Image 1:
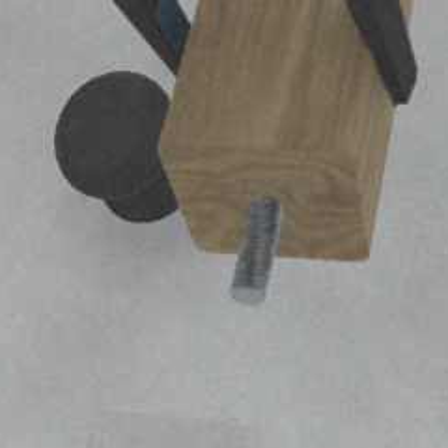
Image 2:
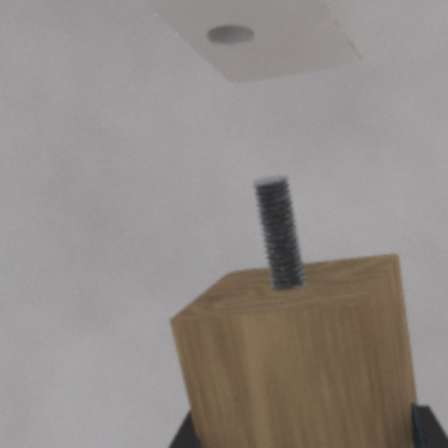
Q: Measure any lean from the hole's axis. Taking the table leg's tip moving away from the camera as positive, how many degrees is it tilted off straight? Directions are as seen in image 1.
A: -24°
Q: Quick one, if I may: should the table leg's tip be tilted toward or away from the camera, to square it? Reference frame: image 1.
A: Away
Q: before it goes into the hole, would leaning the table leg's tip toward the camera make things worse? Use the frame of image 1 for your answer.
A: yes
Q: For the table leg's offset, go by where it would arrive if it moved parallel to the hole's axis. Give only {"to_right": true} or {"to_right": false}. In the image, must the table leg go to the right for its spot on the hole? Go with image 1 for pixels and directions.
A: {"to_right": false}
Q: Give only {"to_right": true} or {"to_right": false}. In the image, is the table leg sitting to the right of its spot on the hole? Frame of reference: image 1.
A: {"to_right": true}
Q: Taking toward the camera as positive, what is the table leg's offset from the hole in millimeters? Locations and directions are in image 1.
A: -10.7 mm
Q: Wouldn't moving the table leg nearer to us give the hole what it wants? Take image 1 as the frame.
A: Yes
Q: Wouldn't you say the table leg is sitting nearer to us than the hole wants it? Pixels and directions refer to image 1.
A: No
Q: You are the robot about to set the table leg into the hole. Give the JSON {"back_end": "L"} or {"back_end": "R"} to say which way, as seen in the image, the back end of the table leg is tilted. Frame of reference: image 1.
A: {"back_end": "R"}
